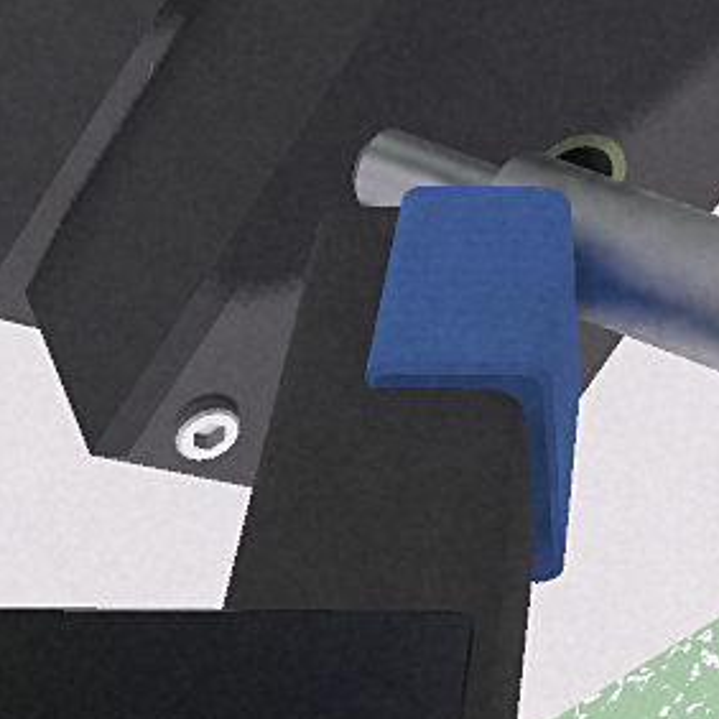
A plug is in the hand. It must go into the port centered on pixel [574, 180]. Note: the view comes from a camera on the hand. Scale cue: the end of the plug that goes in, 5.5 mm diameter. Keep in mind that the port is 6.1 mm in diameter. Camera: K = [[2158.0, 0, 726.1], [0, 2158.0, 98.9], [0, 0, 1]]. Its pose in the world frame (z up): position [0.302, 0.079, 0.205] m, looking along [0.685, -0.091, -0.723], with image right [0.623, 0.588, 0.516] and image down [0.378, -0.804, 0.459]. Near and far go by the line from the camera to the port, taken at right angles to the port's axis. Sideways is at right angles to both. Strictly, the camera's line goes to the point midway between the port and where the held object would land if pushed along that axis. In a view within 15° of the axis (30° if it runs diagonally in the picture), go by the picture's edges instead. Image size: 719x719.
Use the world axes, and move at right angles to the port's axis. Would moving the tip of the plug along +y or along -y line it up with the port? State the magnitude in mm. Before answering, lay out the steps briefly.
Move right ≈ 10.8 mm, along [0.37, 0.93, 0.08]
Move to the far side ≈ 14.9 mm, along [0.93, -0.37, -0.04]
y: 10.8 × 0.93 + 14.9 × -0.37 = 4.5 mm
Final answer: +y, 4.5 mm
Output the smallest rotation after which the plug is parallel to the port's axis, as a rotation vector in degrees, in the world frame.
[24, -23, -2]
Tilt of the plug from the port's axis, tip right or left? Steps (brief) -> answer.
Tip at (371, 164)
20 mm back along its center line: (634, 261)
If it were straight, that would be at (490, 352)
The difference has a component of 169.6 px right
At about 16.65 px/mm, that's 169.6 / 16.65 = 10.2 mm
Its tail end leans asin(10.2 / 20) = 31° that way, so its tip points left
Final answer: Left
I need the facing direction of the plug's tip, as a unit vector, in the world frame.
[-0.39, -0.32, -0.86]
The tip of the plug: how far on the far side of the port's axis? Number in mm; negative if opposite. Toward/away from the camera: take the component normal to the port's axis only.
-14.9
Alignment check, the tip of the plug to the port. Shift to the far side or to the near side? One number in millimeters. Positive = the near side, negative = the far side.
-14.9
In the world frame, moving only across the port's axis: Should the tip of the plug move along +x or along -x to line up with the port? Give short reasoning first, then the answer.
Move right ≈ 10.8 mm, along [0.37, 0.93, 0.08]
Move to the far side ≈ 14.9 mm, along [0.93, -0.37, -0.04]
x: 10.8 × 0.37 + 14.9 × 0.93 = 17.9 mm
Final answer: +x
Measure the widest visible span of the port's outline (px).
84 px
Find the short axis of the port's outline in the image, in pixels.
60 px
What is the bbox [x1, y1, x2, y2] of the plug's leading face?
[353, 136, 388, 192]
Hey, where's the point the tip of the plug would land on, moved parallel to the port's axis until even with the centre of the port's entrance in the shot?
(354, 138)
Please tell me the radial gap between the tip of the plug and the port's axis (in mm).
18.4 mm
